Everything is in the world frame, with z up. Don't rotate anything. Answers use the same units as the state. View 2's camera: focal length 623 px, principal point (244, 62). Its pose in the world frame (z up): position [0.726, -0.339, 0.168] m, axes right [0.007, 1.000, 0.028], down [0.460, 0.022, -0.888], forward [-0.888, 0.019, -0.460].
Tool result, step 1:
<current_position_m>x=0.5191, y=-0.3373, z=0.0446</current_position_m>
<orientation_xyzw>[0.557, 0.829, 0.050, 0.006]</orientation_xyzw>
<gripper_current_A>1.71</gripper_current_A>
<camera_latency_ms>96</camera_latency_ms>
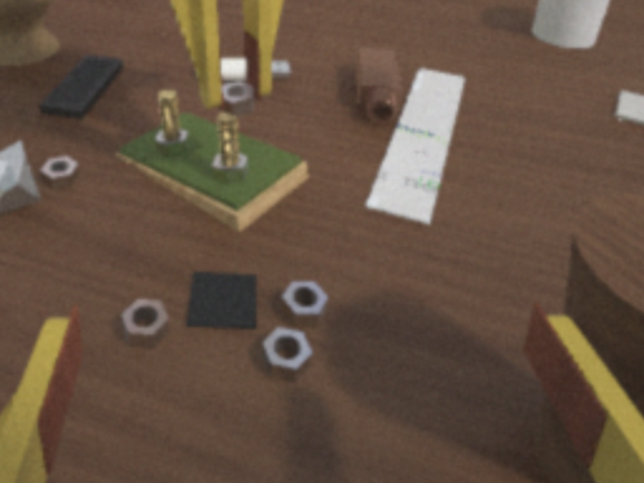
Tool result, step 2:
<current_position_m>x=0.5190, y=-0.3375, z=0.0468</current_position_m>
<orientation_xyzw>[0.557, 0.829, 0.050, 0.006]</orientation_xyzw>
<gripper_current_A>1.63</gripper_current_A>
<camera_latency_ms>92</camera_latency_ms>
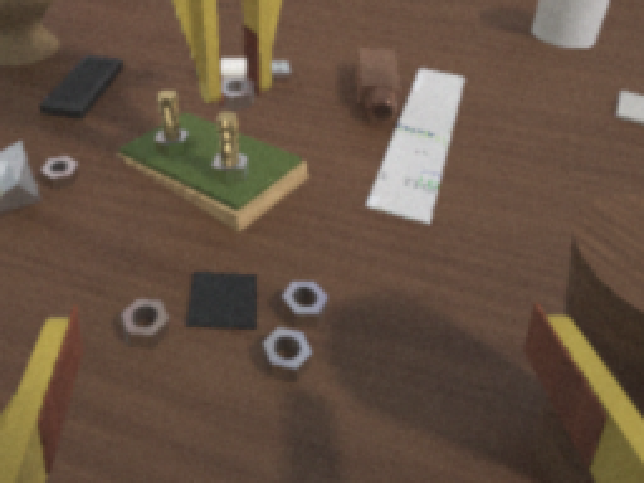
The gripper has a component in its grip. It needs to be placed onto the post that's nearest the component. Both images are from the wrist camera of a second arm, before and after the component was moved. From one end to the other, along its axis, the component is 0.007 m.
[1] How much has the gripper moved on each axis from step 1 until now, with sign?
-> x=-0.0001, y=-0.0002, z=0.0022
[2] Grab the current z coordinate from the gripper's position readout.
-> 0.0468
